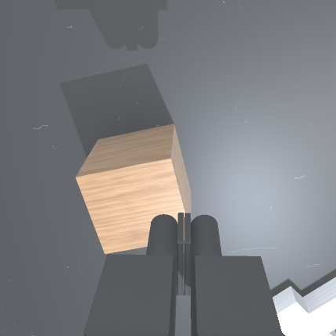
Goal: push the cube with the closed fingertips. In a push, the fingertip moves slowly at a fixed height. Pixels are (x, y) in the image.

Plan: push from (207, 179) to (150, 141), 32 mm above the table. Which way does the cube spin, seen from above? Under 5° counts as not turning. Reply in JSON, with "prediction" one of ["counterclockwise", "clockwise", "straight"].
{"prediction": "counterclockwise"}
